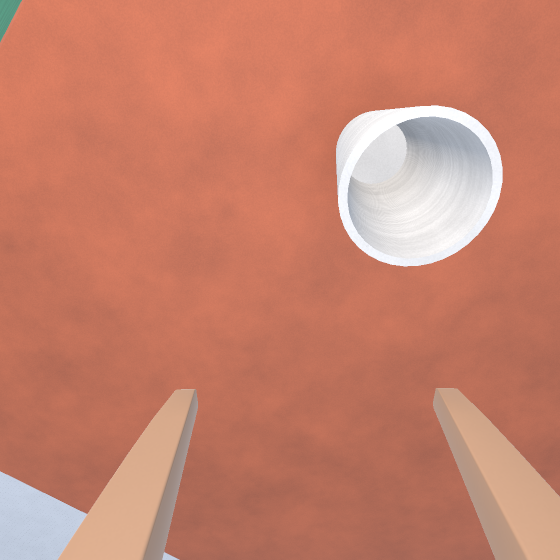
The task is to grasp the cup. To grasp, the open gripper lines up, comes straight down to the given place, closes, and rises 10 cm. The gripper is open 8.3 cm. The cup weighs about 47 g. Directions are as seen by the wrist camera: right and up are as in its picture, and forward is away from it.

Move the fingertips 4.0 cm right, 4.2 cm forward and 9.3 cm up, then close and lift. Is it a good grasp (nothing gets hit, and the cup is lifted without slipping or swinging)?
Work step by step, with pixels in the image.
Open fingertips: [303, 165] and [488, 163]
Their height above the table: 5.1 cm
Way in: clear.
The fingers overlap it by 3.8 cm from their tips.
Width at the pads: 5.9 cm
Once gripped, the pads press on it head-on.
Weight: about 47 g
Center of mass: [391, 167], 0.3 cm horizontally from the middle of where it's gripped
The pads can hold that.
Answer: Yes.
